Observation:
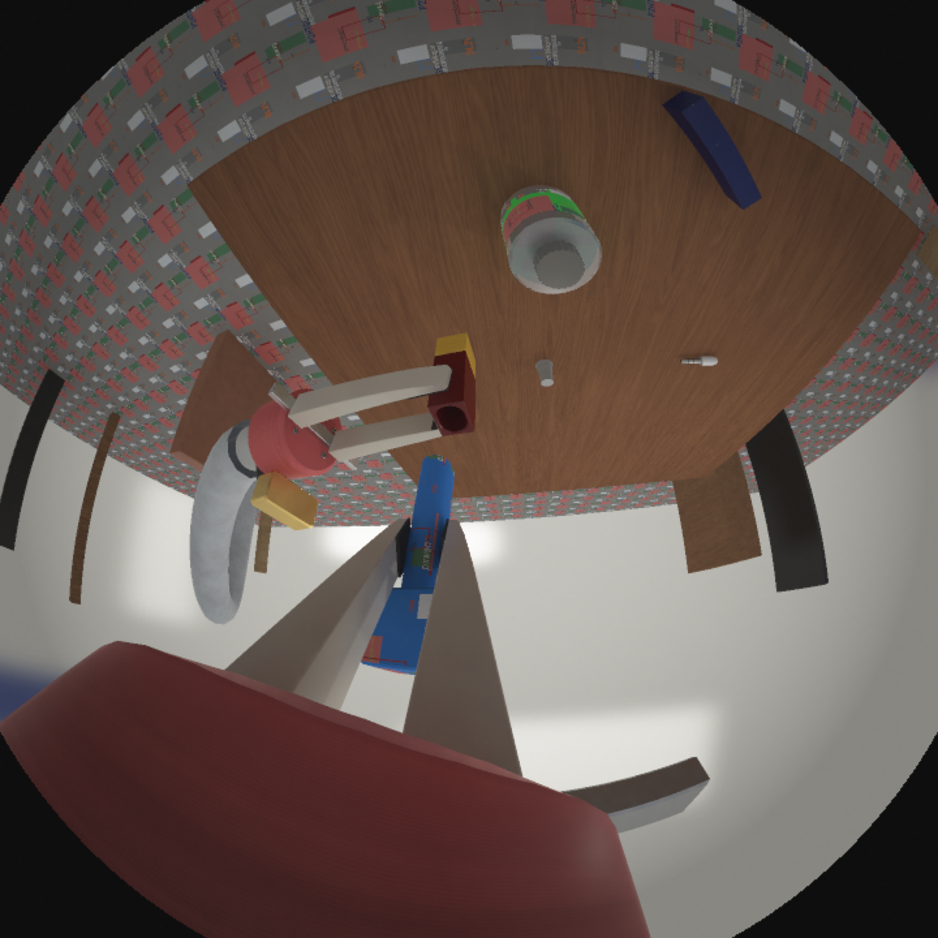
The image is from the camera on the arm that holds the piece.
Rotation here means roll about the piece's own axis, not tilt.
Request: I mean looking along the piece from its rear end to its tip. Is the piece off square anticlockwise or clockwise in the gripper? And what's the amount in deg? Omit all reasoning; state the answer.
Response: Anticlockwise, 17°
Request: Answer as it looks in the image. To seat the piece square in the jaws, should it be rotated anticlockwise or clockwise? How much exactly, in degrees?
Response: Clockwise, 17°
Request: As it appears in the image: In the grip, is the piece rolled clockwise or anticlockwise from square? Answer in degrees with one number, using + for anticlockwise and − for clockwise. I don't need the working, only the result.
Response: +17
